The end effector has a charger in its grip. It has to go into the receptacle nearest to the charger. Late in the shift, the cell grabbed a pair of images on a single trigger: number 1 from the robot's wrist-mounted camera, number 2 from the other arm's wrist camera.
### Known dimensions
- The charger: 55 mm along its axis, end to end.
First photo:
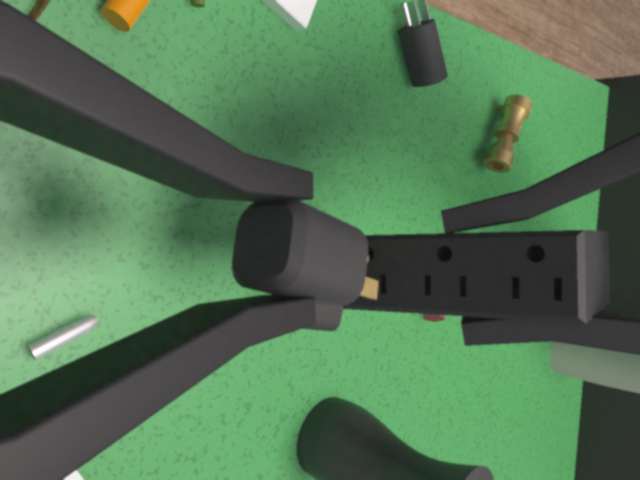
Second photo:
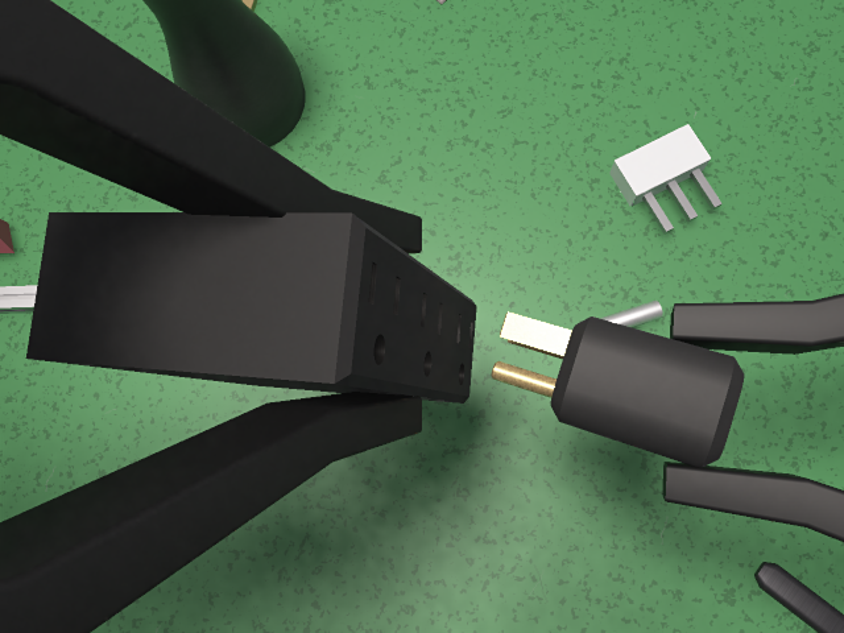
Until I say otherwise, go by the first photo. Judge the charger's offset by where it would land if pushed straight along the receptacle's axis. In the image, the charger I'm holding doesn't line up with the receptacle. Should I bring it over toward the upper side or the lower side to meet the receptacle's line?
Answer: upper
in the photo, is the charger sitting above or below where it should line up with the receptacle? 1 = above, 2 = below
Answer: 2
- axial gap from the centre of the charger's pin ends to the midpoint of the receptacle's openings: 10.3 mm
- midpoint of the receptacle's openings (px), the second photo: [463, 351]
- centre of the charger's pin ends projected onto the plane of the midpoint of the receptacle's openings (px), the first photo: [375, 273]
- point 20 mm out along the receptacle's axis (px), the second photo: [540, 356]
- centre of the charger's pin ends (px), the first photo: [361, 275]
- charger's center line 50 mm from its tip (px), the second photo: [705, 410]
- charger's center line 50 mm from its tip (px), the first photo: [272, 244]
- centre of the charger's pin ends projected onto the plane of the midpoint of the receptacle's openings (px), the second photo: [461, 344]
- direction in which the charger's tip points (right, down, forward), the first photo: [0.57, 0.22, 0.79]
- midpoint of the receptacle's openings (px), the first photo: [367, 269]
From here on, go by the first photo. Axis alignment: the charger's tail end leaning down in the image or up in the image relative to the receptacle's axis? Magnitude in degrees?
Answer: up, 14°
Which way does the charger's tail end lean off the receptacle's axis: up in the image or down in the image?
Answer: up
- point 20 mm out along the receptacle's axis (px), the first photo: [340, 272]
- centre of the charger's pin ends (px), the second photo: [500, 347]
